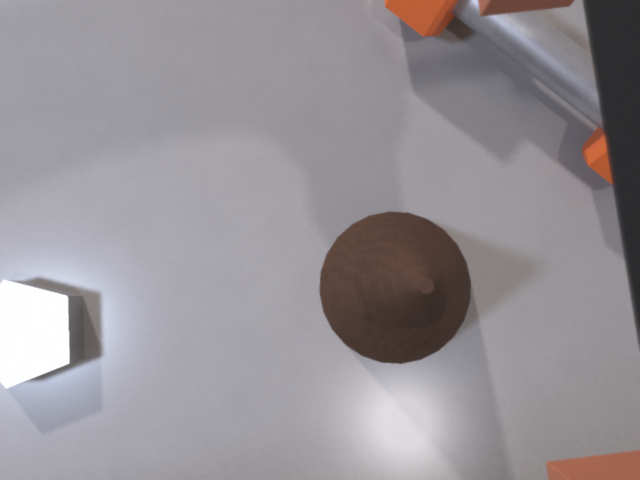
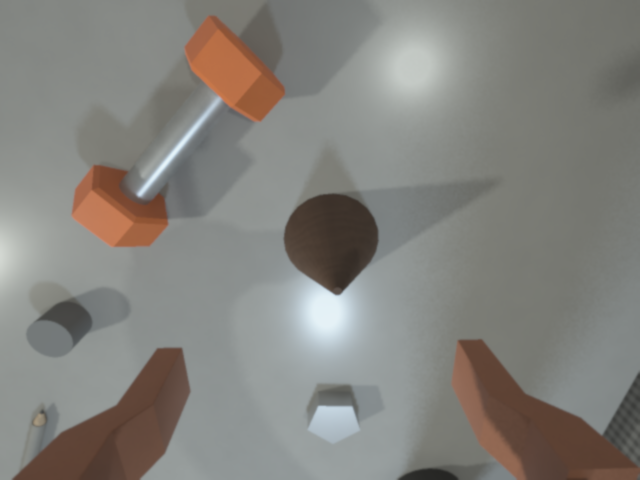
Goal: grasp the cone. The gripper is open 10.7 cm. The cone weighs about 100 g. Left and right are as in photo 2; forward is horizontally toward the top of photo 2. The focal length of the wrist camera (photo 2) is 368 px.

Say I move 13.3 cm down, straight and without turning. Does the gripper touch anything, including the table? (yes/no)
no

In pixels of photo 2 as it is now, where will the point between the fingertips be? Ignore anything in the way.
[317, 241]

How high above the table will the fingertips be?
4.5 cm
